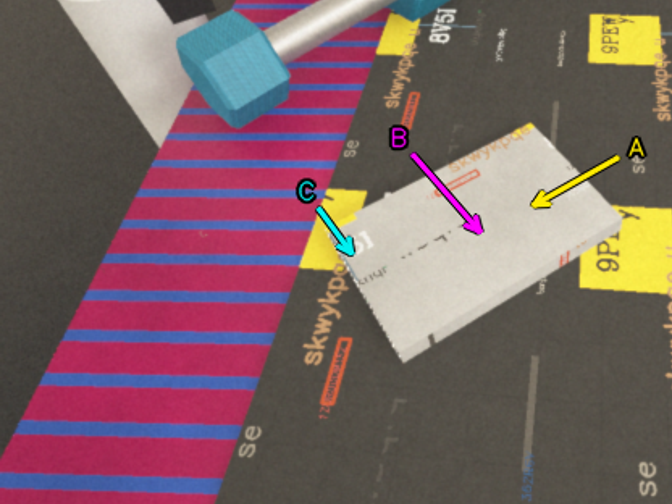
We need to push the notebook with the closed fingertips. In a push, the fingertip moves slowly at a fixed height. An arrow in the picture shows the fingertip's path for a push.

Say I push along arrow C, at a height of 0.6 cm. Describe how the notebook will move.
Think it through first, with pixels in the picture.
The push goes from (319, 209) to (351, 252).
In the picture, it goes mostly down.
The center of mass is at (474, 229).
The push's line passes left of the center of mass.
Pushing down, left of the center of mass, turns it counterclockwise.
Answer: It slides, and turns counterclockwise by about 10° (seen from above).
